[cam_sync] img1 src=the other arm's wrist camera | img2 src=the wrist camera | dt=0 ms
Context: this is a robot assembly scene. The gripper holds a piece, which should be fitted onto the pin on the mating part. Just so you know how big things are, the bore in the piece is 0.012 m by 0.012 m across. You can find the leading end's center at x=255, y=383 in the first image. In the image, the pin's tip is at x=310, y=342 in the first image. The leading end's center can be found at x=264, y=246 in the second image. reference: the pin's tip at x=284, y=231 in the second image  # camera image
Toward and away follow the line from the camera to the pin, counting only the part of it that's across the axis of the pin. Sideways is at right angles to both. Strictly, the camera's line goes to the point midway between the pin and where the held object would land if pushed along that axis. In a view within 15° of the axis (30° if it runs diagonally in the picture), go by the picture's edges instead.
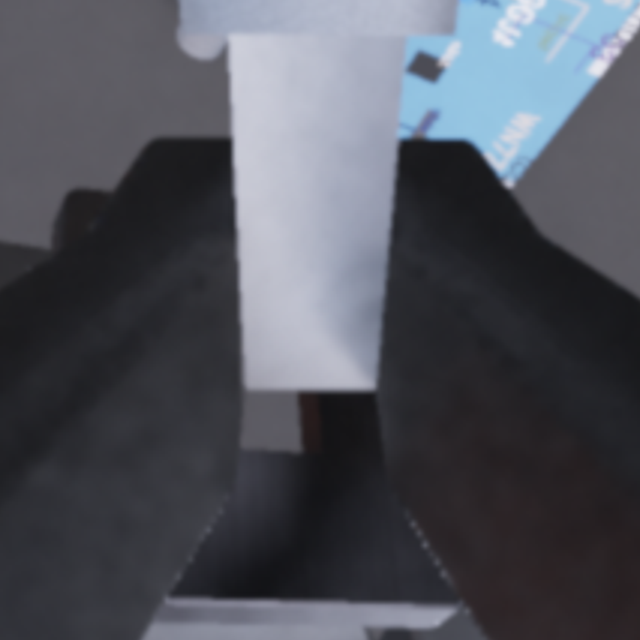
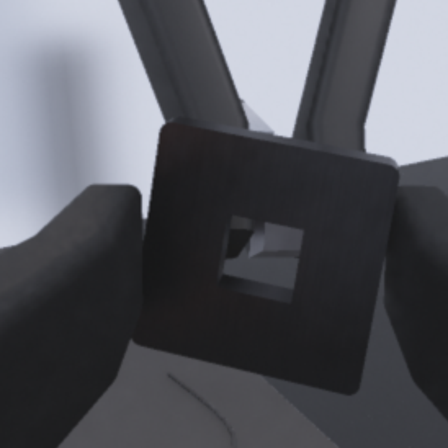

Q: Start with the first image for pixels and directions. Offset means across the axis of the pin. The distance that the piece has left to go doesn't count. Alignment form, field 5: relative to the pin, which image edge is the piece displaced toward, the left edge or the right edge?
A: Left edge

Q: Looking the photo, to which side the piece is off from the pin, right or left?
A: Left

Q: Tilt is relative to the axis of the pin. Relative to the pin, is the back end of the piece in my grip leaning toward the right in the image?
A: No

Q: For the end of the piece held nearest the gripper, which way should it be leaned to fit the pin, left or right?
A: right

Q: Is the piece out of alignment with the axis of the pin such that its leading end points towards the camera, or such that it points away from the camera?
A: Towards

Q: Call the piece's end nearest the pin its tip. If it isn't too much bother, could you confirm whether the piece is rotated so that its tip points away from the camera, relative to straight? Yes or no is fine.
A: No

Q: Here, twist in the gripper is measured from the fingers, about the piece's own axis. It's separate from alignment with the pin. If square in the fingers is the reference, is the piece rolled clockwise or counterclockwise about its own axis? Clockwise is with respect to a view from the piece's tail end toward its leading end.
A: Clockwise

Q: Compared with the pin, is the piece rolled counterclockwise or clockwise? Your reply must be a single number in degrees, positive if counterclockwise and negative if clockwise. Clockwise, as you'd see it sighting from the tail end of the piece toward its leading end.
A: -5.3

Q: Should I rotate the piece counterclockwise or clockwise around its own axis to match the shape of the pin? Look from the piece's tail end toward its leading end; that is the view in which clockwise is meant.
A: Counterclockwise
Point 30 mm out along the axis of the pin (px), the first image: x=307, y=492
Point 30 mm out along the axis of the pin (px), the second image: x=333, y=309
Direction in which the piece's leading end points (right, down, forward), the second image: [0.15, -0.10, 0.98]
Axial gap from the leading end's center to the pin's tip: 7.3 mm
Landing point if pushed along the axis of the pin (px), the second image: x=256, y=231
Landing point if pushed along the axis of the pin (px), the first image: x=254, y=342
